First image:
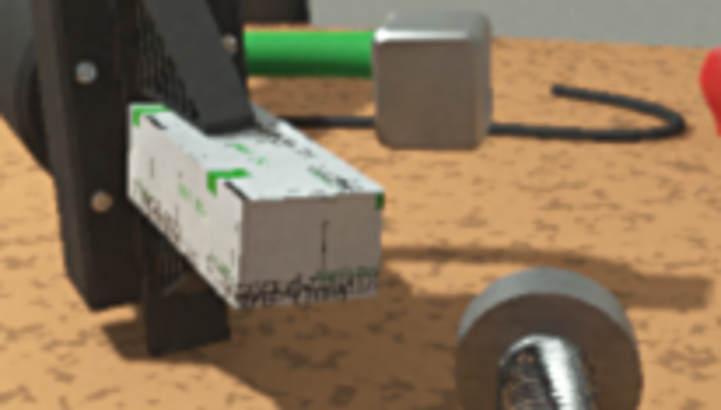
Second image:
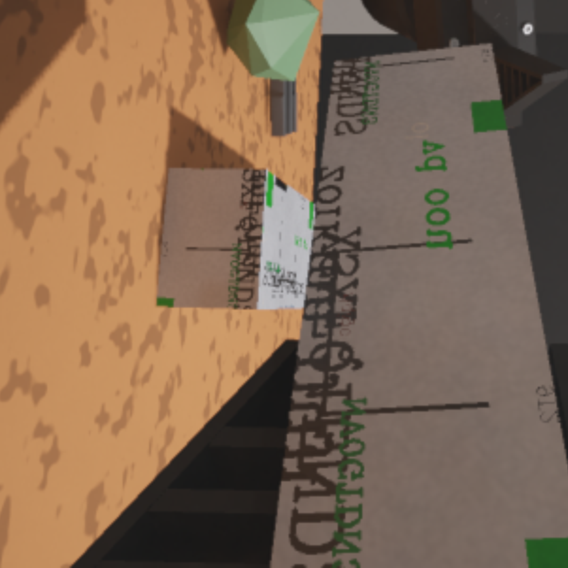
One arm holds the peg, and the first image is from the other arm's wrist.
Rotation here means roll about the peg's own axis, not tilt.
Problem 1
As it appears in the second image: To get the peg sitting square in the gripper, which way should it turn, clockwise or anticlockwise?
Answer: Clockwise
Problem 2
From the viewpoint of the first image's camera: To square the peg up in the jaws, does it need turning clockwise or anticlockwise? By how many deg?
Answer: 8° anticlockwise
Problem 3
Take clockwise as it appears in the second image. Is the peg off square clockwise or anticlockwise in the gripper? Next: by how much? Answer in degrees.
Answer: 8° anticlockwise
